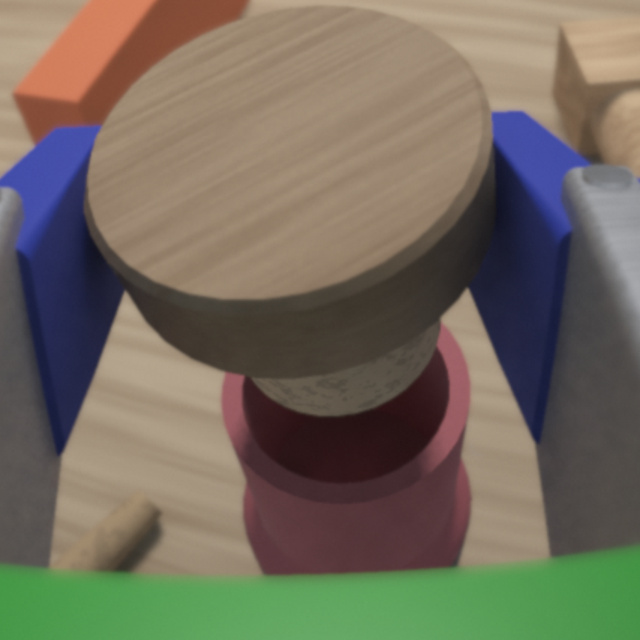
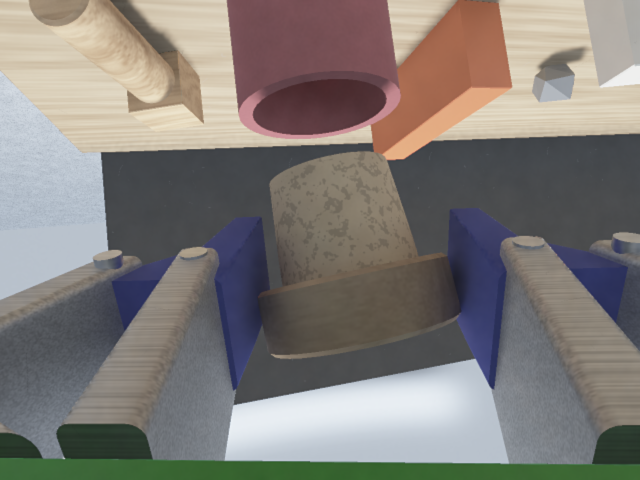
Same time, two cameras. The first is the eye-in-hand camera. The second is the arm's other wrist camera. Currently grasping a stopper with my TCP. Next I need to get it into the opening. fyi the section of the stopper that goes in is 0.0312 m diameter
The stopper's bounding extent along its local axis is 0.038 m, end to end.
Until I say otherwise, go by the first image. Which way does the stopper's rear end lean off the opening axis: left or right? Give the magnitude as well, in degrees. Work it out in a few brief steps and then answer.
Leading end at [338, 323]
30 mm back along its center line: [293, 178]
If it were straight, that would be at [320, 170]
The difference has a component of 27.5 px left
At about 9.16 px/mm, that's 27.5 / 9.16 = 3.0 mm
Its rear end leans asin(3.0 / 30) = 6° that way, so its leading end points right
So: Left, 6 degrees

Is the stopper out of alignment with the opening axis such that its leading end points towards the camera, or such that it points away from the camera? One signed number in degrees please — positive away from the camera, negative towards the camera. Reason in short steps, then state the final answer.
If it were straight, the stopper would be seen about 34° from end-on
It's seen about 33° from end-on
Its rear end leans 34 - 33 = 1° towards the camera, so its leading end points away from the camera
So: 1

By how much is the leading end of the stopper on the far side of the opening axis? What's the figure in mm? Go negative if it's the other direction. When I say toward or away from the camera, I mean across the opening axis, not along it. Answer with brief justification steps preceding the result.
The first image: leading end at [338, 323], opening at [345, 387]
The second image: leading end at [327, 174], opening at [319, 111]
Let g be the gap along the axis, d the offset away from the first image's camera, and s the offset to the right in the first image
s ≈ 0.1 mm
In the first image it looks 8.9 mm out along the axis: 0.49 g + 0.87 d = 8.9
In the second image it looks 14.4 mm out along the axis: 0.93 g + 0.37 d + 0.03 s = 14.4
Solving: g = 14.7 mm, d = 1.9 mm
So: 1.9

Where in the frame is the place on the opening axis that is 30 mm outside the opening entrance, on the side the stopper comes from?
[331, 267]

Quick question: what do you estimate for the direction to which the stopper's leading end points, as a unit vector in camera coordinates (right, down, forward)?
[0.27, 0.66, 0.70]

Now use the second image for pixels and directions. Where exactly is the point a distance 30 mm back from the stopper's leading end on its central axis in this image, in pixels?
[356, 299]

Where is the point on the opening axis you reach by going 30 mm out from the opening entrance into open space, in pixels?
[335, 237]

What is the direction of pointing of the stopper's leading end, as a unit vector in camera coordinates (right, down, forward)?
[-0.21, -0.97, 0.11]

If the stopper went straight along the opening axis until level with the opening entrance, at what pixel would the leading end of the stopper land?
[320, 114]

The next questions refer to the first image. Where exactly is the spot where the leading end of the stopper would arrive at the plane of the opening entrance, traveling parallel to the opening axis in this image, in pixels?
[344, 376]

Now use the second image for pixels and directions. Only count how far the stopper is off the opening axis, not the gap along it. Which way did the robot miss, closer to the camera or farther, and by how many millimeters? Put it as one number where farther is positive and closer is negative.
+1.9 mm

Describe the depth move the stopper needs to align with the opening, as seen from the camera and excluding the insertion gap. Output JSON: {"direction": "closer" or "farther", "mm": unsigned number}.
{"direction": "closer", "mm": 1.9}
